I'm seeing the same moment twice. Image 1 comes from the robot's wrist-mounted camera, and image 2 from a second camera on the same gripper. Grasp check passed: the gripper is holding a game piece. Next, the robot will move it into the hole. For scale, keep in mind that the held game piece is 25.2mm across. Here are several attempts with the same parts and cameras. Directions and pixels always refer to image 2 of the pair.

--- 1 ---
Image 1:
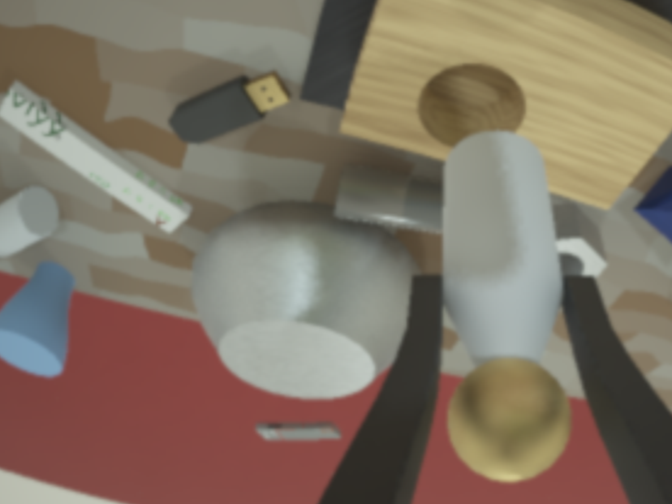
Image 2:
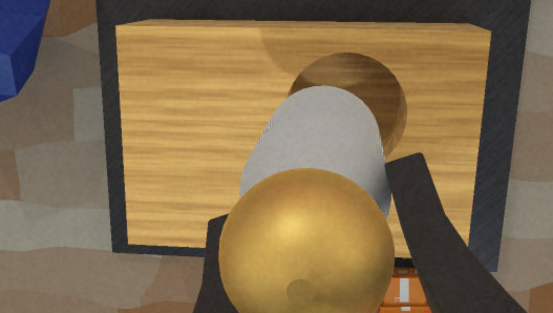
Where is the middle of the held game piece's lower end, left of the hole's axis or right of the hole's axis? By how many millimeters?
Left, 5 mm
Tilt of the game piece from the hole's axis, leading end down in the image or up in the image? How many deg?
0.0°
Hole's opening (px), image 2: (345, 114)
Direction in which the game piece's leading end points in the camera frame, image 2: [0.12, -0.32, 0.94]

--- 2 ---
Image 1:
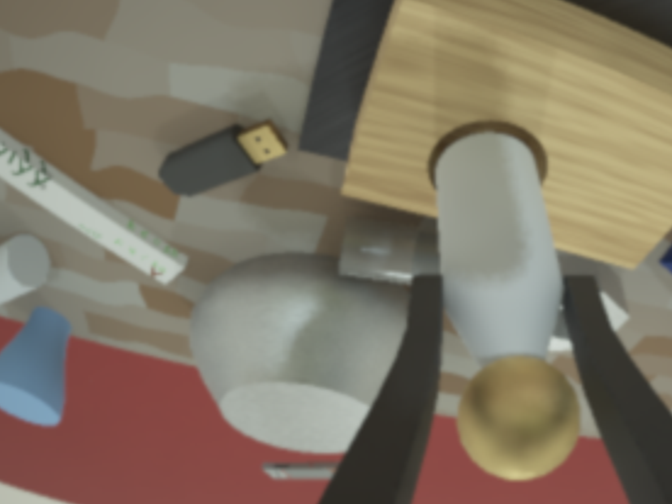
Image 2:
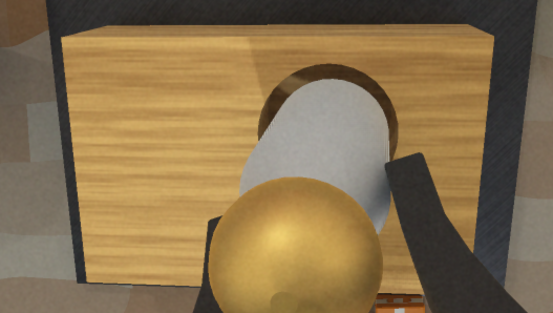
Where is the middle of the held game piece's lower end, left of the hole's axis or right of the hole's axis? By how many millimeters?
Right, 1 mm
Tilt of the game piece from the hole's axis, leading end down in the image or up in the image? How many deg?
Up, 1.2°
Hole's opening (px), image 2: (327, 134)
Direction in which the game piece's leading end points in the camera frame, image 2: [0.16, -0.35, 0.92]

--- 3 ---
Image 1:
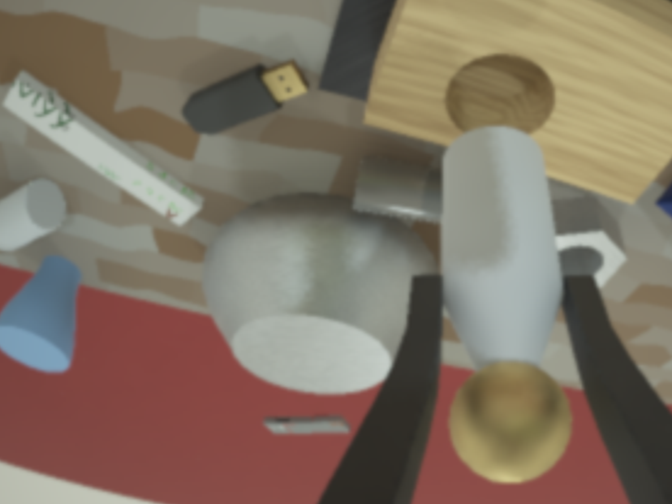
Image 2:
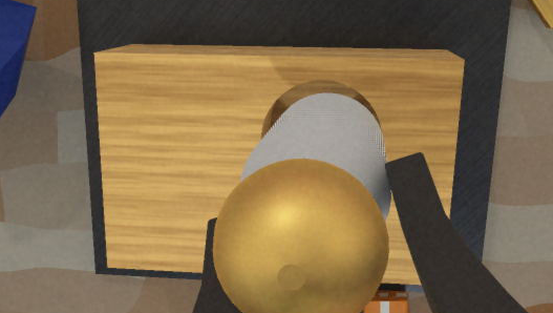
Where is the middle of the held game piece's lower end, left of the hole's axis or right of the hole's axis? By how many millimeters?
Right, 2 mm
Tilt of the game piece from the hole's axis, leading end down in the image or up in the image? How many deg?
Down, 1.5°
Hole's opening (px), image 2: (320, 141)
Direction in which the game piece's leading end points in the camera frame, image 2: [0.14, -0.27, 0.95]

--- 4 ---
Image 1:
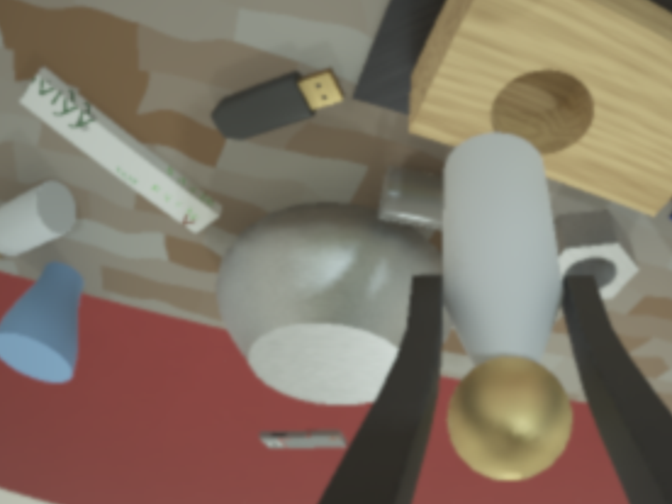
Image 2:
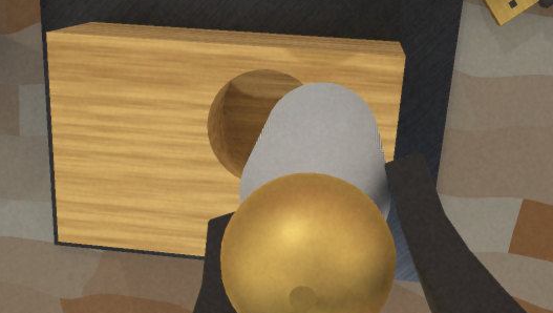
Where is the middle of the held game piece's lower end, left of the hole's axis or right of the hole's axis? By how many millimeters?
Right, 16 mm
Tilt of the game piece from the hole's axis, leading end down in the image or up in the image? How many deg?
Down, 0.4°
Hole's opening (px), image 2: (265, 129)
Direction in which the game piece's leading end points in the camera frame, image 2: [0.11, -0.34, 0.94]
